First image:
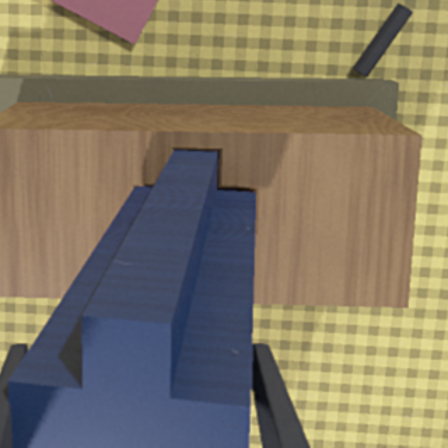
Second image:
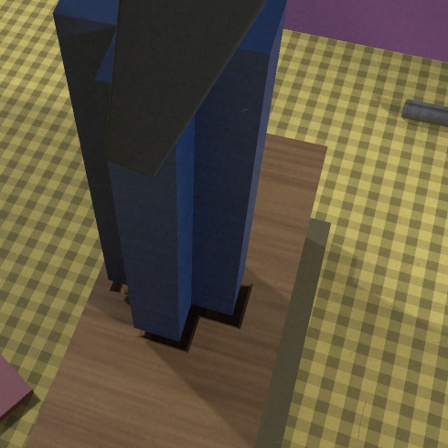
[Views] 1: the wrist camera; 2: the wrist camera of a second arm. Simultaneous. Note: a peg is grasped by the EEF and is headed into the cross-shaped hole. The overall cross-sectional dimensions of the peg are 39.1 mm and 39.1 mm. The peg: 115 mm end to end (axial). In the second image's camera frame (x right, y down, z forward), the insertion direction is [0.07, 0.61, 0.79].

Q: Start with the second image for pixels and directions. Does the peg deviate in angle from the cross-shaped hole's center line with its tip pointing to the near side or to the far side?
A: far side

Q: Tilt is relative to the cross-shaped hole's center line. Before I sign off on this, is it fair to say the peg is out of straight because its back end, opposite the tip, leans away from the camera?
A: No

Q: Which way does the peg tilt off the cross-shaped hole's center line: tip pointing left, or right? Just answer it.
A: right

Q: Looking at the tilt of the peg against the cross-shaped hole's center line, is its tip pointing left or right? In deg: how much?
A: right, 2 degrees
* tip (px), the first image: [194, 210]
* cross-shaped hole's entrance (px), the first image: [195, 209]
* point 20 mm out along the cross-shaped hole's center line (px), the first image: [197, 230]
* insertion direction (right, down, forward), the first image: [0.05, -0.17, 0.98]
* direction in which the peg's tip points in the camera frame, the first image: [0.17, -0.17, 0.97]
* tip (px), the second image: [175, 277]
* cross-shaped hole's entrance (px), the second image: [180, 287]
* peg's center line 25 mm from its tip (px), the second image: [174, 239]
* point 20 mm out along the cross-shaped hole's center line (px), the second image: [182, 252]
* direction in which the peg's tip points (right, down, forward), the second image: [0.12, 0.51, 0.85]
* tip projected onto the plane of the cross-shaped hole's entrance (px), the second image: [174, 287]
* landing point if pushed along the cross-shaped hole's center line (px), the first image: [193, 204]
